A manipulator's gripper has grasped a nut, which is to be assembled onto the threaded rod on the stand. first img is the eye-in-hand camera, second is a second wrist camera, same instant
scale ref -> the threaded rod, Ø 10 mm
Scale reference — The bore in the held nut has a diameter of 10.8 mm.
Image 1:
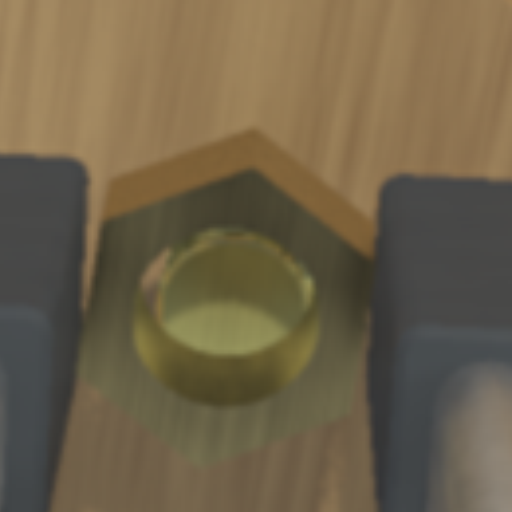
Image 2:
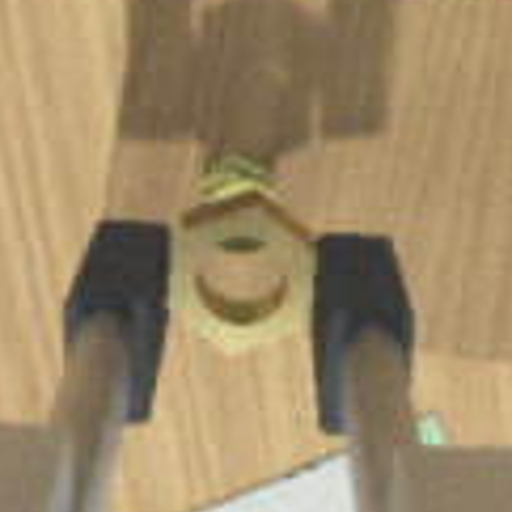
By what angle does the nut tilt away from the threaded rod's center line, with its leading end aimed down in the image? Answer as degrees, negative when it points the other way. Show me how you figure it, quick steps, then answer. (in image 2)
Leading end at (243, 258)
10 mm back along its center line: (241, 286)
If it were straight, that would be at (248, 280)
The difference has a component of 5.1 px down in the image
At about 8.48 px/mm, that's 5.1 / 8.48 = 0.6 mm
Its back end leans asin(0.6 / 10) = 3° that way, so its leading end points up in the image
Answer: -3
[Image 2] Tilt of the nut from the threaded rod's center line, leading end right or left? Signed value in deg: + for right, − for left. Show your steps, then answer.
Leading end at (243, 258)
10 mm back along its center line: (241, 286)
If it were straight, that would be at (248, 280)
The difference has a component of 7.2 px left
At about 8.81 px/mm, that's 7.2 / 8.81 = 0.8 mm
Its back end leans asin(0.8 / 10) = 5° that way, so its leading end points right
Answer: 5
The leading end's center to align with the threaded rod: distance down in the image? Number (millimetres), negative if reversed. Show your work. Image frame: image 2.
Leading end at (243, 258), threaded rod at (241, 217)
Gap along the axis ≈ 3.7 mm
Pushed straight on, it lands at (241, 251)
Its miss has a component of 33.5 px down in the image
Scale that way ≈ 7.91 px/mm
Offset = 33.5 / 7.91 = 4.2 mm
Answer: -4.2
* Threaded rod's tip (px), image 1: (233, 311)
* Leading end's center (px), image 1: (229, 270)
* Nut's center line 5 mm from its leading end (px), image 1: (227, 298)
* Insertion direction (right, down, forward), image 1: [0.02, -0.25, 0.97]
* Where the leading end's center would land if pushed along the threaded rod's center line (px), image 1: (235, 247)
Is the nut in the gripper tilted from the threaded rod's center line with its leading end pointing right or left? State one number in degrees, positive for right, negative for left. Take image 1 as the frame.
-4
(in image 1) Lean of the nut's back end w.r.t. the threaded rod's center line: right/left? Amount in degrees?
Right, 4 degrees
